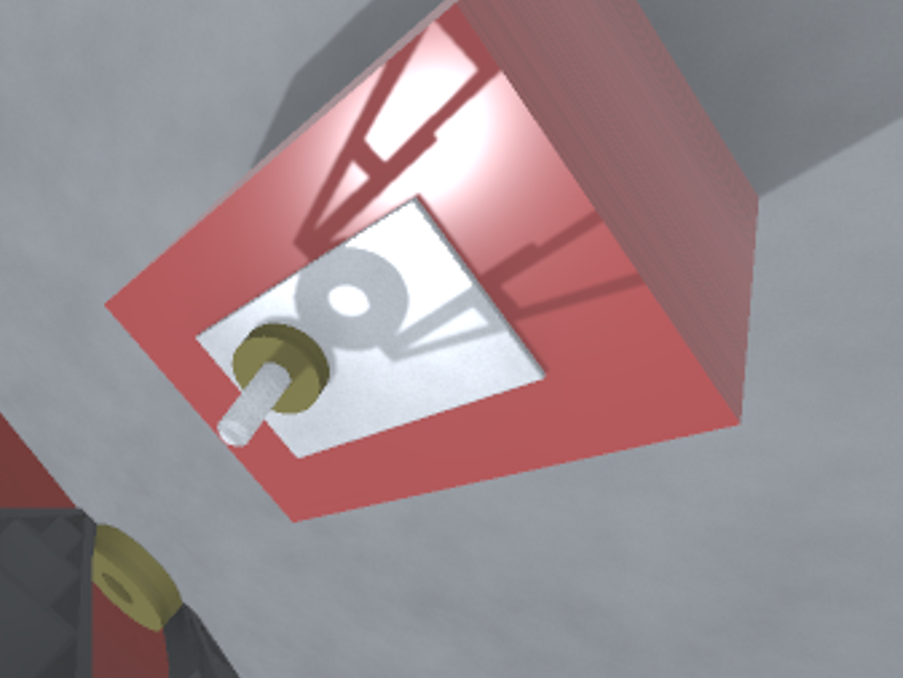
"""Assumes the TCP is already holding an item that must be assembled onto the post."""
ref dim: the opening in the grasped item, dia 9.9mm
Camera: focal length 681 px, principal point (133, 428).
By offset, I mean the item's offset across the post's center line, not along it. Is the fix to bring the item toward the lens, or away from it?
Toward the lens, 5.7 mm.

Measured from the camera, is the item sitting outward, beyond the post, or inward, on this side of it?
Outward

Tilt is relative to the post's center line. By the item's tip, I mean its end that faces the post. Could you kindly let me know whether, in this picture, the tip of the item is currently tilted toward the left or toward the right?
The tip is tilted toward the right.

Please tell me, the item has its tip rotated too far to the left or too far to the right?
Too far to the right.

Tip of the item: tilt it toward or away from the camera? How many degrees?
Away, 9.0°

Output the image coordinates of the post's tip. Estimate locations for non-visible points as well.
(229, 437)

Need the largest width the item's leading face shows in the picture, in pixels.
116 px

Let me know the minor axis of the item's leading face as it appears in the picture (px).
32 px

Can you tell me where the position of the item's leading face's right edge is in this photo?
(180, 606)

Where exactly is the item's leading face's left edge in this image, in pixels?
(97, 526)

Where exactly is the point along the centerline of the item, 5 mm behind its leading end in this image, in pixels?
(124, 580)

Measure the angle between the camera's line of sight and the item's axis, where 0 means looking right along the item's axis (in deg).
73.8°

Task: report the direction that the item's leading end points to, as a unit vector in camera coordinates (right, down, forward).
[0.67, -0.62, 0.41]

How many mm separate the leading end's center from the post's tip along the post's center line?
43.4 mm

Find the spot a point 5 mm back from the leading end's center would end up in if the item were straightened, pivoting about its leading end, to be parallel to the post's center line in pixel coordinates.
(126, 581)

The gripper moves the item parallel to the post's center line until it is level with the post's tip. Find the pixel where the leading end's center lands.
(224, 449)
